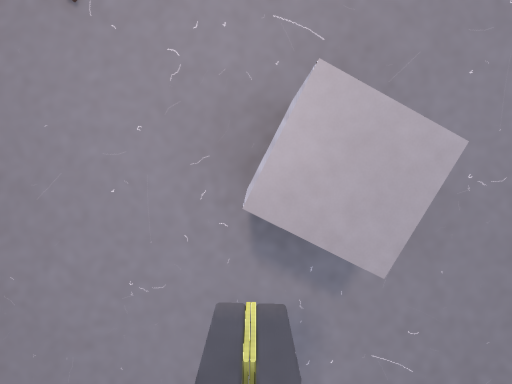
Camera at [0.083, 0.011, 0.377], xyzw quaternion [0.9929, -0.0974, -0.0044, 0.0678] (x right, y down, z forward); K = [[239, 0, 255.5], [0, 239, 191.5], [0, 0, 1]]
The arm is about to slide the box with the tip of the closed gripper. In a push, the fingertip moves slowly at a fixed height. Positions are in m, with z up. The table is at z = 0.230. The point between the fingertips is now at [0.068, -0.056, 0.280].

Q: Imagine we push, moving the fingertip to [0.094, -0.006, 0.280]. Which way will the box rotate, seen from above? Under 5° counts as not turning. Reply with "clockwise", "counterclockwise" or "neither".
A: clockwise

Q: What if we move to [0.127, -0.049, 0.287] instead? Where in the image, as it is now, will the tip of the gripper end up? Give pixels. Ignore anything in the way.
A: [392, 283]

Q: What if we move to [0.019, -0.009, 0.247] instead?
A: [149, 216]

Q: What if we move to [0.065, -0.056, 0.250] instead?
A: [246, 281]
